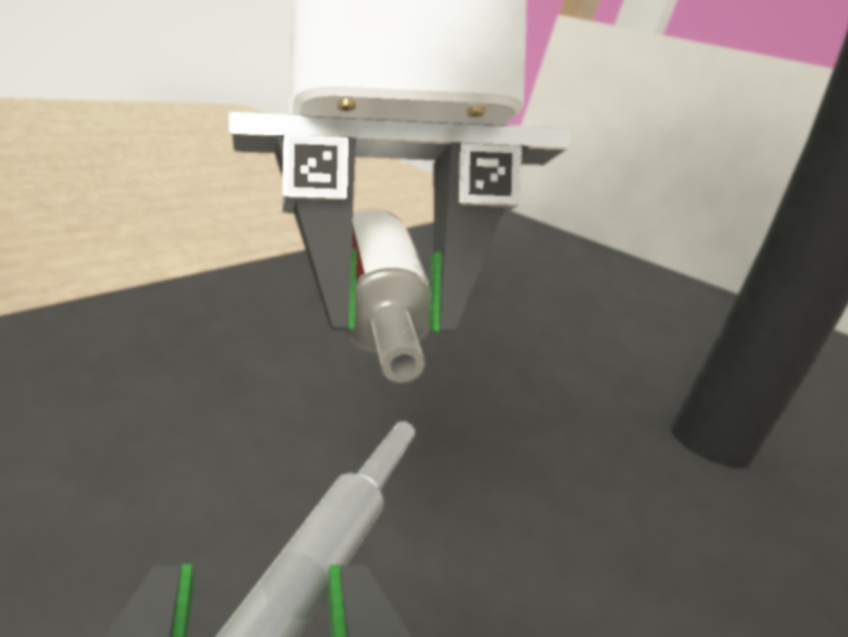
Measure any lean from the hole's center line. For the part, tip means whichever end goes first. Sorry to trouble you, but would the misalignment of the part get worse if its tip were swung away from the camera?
Yes

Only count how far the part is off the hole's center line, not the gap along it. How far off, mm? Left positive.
3.7 mm

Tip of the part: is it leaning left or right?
Right.
